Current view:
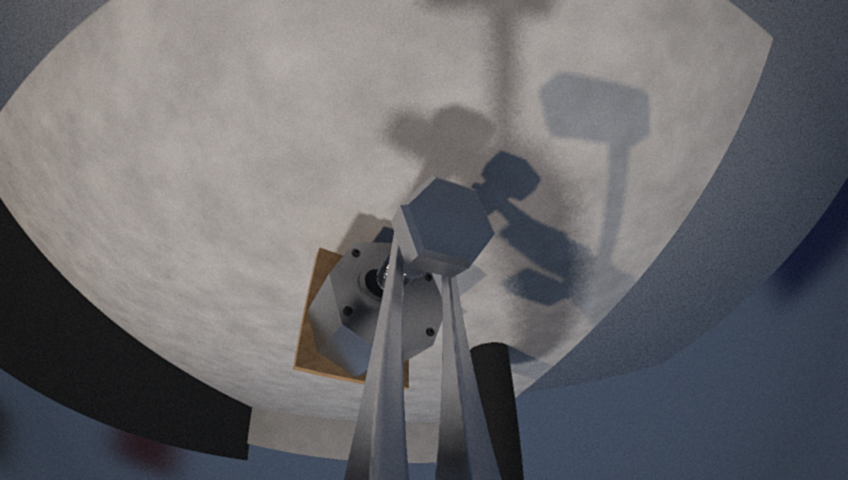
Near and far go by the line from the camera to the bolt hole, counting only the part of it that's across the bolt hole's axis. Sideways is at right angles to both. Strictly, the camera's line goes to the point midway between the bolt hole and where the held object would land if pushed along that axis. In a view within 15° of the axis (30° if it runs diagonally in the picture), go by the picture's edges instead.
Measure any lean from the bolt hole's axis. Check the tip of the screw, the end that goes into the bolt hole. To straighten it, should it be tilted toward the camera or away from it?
Toward the camera
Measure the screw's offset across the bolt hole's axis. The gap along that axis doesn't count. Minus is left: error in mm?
3 mm
